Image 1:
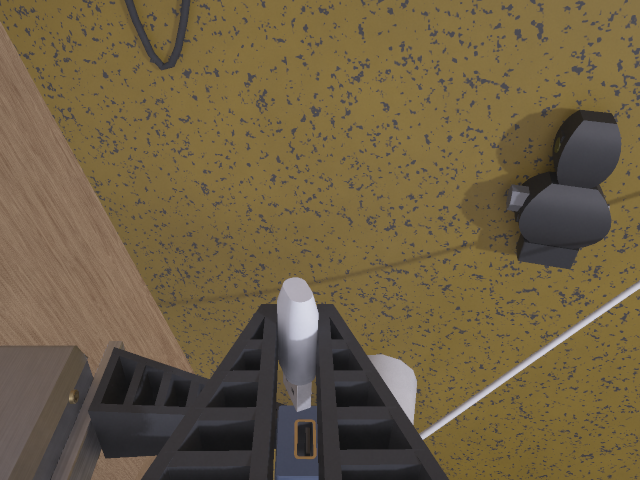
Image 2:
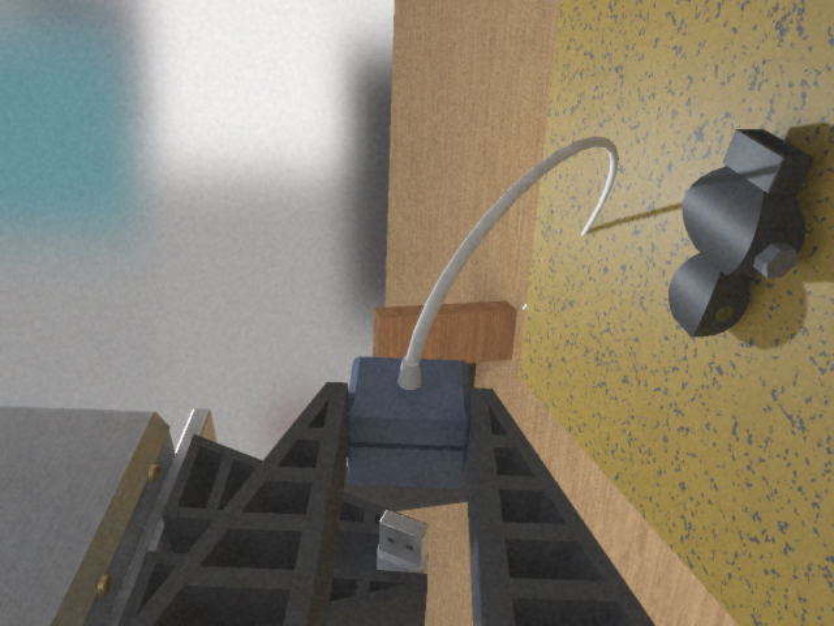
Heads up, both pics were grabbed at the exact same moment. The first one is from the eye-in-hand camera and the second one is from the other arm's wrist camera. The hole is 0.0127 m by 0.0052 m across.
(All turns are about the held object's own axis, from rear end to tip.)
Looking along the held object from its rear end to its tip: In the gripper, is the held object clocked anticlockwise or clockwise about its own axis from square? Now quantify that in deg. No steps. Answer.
21° anticlockwise

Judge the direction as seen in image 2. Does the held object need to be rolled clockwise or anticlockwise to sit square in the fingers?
anticlockwise
